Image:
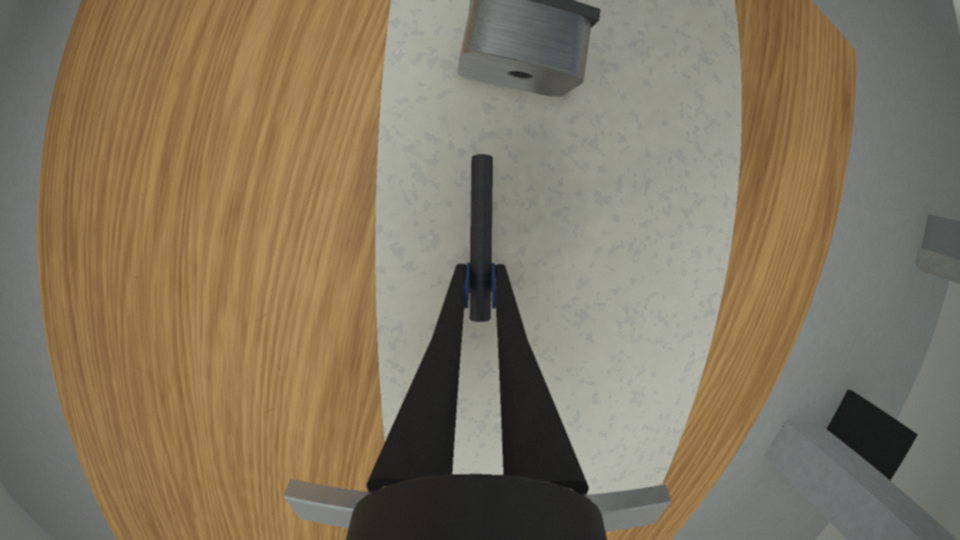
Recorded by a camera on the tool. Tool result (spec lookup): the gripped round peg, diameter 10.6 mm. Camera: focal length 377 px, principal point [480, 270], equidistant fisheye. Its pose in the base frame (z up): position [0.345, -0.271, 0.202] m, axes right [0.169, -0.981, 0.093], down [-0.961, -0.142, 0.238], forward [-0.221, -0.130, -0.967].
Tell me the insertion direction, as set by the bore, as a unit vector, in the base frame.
[1.00, 0.00, 0.00]
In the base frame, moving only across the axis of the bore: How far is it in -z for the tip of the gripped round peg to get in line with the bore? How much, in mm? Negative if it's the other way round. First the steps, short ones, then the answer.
Move right ≈ 11.4 mm, along [0.00, -0.99, 0.12]
Move away from the camera ≈ -8.4 mm, along [0.00, -0.12, -0.99]
z: 11.4 × 0.12 + -8.4 × -0.99 = 9.7 mm
Answer: -9.7
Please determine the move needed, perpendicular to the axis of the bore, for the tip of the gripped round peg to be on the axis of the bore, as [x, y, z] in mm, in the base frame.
[0.0, -10.4, 9.7]
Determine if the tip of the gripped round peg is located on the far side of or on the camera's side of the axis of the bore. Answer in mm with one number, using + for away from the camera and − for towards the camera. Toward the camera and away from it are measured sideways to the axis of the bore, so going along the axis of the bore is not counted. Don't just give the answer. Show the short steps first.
Tip at [482, 156], bore at [520, 75]
Gap along the axis ≈ 41.5 mm
Pushed straight in, it lands at [496, 76]
Its miss has a component of 4.9 px away from the camera
Scale that way ≈ 0.58 px/mm
Offset = 4.9 / 0.58 = 8.4 mm
Answer: 8.4
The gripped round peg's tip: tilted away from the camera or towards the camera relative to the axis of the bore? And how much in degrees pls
Away, 8°
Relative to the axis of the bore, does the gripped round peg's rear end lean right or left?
Right
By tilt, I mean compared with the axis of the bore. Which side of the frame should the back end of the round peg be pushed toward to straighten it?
Left
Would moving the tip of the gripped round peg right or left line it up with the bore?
Right
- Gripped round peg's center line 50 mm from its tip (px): [480, 258]
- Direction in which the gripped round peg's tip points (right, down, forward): [0.01, -1.00, -0.08]
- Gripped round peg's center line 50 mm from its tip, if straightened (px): [465, 255]
